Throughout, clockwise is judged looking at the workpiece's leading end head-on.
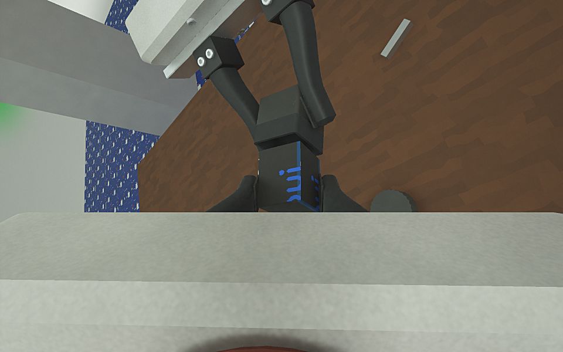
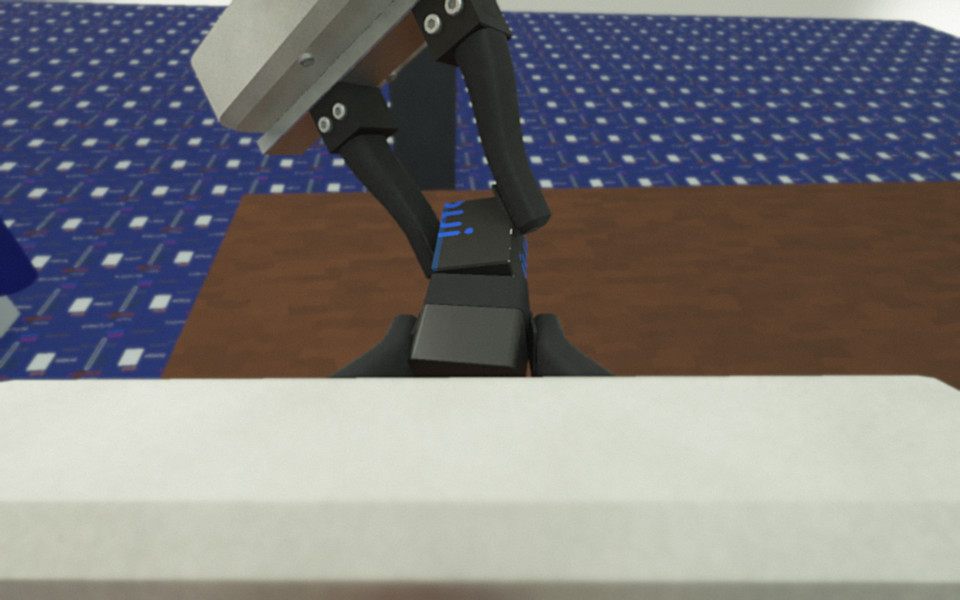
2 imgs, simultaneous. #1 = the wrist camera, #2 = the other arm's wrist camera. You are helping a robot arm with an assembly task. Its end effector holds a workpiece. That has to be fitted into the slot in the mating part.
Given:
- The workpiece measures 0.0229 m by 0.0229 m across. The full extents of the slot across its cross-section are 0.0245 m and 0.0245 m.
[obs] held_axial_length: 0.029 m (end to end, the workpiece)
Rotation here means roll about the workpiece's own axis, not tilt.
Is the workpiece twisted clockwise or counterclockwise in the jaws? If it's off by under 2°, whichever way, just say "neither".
Clockwise
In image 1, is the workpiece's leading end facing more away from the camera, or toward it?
Away
